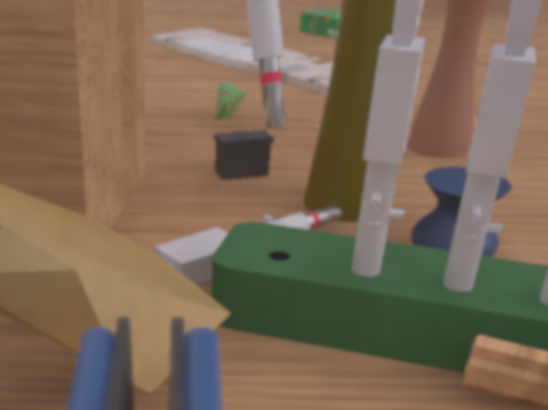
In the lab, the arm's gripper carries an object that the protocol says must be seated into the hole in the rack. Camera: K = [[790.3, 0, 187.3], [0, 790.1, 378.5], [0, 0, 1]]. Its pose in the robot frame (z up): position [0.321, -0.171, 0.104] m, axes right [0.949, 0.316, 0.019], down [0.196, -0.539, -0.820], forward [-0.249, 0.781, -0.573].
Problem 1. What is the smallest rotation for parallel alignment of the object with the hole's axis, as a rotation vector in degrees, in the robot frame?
[16, 15, 0]

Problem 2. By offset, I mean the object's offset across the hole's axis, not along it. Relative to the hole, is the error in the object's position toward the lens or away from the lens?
Away from the lens

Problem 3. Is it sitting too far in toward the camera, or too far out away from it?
Too far out away from it

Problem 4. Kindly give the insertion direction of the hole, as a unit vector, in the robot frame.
[0.00, 0.00, -1.00]

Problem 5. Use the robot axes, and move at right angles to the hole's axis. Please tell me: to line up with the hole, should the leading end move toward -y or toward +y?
-y

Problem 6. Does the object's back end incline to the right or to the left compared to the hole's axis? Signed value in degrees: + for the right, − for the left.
-11

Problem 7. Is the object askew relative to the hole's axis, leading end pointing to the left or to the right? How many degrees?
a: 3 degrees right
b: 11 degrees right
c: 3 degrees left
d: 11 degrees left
b

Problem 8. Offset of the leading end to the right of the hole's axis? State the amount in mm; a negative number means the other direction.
-3

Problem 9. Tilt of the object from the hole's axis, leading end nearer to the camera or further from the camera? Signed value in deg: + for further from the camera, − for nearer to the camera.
-18

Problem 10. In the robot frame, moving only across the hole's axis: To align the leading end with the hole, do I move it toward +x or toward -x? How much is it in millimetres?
4 mm +x

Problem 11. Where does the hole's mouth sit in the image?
[278, 255]

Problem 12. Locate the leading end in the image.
[275, 128]

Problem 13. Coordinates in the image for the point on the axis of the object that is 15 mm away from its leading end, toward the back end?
[268, 60]

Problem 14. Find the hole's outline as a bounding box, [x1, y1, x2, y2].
[268, 251, 289, 260]

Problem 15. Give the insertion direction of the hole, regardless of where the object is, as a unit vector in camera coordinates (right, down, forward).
[-0.02, 0.82, 0.57]

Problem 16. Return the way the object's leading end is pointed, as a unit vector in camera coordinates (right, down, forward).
[0.14, 0.95, 0.26]

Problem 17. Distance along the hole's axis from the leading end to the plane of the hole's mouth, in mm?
30 mm

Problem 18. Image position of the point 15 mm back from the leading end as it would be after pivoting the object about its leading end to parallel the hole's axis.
[281, 60]

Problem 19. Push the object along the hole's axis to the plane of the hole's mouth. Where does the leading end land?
[266, 245]

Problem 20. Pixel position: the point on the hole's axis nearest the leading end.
[289, 136]

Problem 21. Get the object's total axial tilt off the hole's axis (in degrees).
21
